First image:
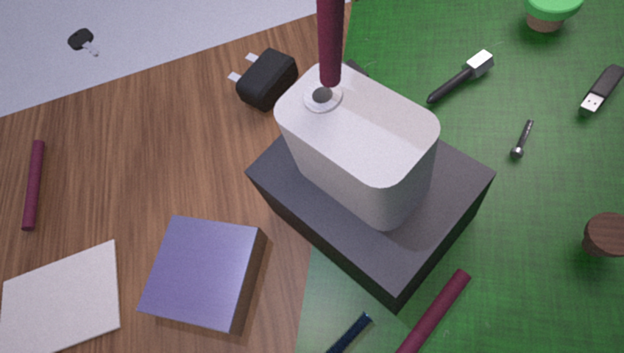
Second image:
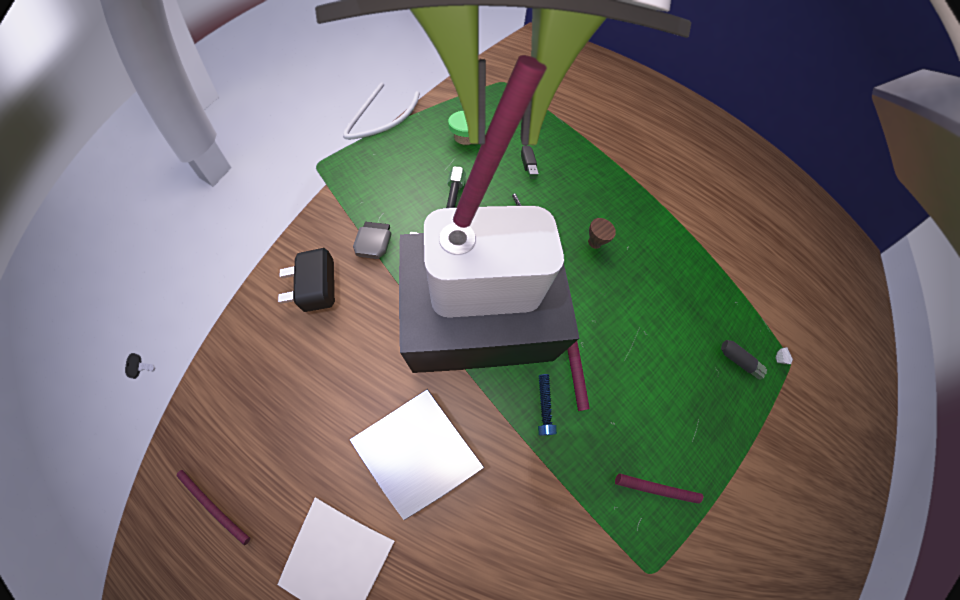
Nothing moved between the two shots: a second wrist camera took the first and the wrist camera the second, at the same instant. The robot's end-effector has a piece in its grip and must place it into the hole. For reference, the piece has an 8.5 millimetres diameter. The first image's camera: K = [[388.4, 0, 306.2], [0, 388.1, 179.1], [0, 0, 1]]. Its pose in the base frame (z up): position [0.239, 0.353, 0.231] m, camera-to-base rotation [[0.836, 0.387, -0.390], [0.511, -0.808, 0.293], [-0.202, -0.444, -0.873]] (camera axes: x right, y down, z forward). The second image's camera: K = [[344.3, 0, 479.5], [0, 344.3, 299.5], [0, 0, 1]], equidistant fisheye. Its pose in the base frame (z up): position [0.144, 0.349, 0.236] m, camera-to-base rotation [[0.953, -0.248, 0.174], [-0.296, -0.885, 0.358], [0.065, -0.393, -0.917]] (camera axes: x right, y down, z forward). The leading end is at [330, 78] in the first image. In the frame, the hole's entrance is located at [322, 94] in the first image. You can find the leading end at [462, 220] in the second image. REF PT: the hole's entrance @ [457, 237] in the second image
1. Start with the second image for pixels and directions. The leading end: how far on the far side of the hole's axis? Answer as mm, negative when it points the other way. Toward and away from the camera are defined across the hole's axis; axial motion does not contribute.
4
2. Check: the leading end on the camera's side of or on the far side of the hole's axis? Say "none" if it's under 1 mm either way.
Far side
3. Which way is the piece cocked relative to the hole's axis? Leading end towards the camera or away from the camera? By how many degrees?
0°
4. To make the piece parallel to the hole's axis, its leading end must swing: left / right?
Right
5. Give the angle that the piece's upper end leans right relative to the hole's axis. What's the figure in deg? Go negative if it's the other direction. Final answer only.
13
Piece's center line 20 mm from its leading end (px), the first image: [330, 47]
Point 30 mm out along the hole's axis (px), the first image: [307, 39]
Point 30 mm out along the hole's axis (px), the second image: [458, 194]
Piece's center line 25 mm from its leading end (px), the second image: [477, 184]
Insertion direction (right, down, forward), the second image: [-0.07, 0.39, 0.92]
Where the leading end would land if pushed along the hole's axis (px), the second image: [461, 229]
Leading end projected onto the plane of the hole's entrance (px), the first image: [332, 90]
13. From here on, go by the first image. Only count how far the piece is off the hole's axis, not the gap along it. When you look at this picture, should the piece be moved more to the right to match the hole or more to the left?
left
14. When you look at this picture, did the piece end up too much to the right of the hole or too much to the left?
right
